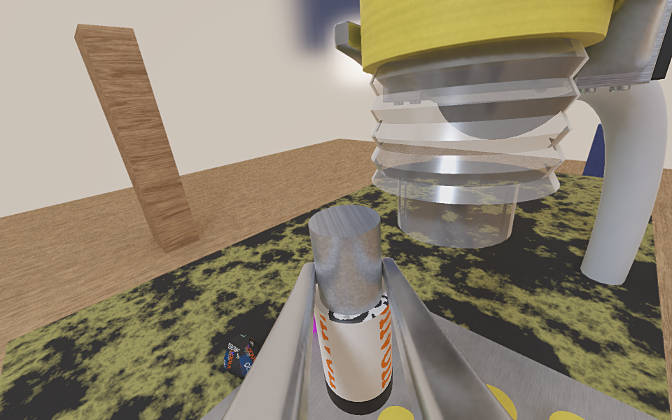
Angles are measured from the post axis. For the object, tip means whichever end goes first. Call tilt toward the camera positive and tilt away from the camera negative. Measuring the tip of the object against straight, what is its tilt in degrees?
+4°

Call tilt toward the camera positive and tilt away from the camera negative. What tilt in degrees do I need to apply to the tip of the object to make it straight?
-4°

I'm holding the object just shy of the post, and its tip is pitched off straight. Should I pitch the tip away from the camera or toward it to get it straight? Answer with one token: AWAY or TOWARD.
AWAY

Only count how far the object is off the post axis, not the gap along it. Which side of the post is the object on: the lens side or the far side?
the lens side

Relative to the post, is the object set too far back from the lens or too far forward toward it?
Too far forward toward the lens, 9.1 mm.

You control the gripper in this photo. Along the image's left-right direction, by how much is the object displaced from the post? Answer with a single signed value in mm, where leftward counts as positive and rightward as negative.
-30.5 mm
